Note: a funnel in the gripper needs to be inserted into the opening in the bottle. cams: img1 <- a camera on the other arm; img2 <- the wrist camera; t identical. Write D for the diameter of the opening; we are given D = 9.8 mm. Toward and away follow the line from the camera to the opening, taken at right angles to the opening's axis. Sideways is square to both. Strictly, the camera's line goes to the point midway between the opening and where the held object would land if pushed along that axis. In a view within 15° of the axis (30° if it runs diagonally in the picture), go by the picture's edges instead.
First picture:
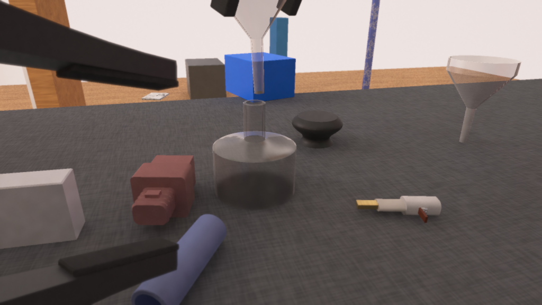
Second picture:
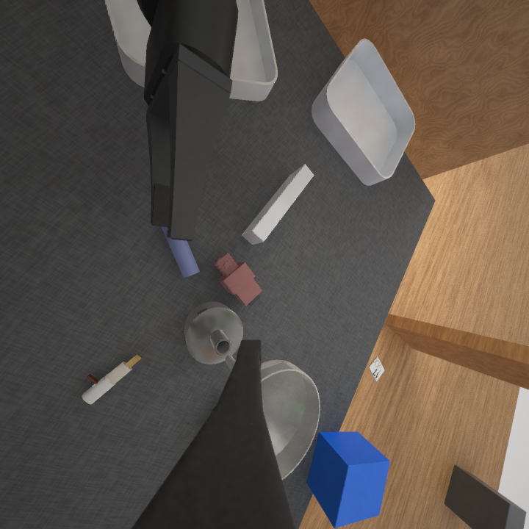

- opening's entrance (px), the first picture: (254, 102)
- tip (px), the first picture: (259, 92)
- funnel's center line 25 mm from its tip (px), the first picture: (257, 49)
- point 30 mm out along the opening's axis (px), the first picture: (253, 48)
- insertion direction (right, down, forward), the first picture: [-0.01, 0.92, 0.39]
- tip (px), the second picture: (228, 359)
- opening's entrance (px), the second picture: (223, 347)
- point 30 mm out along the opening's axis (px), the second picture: (234, 365)
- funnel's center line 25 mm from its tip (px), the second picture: (240, 375)
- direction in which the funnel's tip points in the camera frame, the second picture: [-0.48, 0.00, 0.88]
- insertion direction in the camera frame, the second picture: [-0.42, 0.00, 0.91]
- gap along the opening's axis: 3 mm
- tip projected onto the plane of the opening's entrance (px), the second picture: (227, 357)
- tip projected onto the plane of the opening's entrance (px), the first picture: (259, 98)
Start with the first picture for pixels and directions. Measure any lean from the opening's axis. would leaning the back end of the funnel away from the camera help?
no
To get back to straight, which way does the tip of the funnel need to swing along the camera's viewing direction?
Away from the camera
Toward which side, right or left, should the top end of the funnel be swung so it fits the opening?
right
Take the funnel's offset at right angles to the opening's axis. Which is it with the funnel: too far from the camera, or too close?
Too far from the camera, 9 mm.
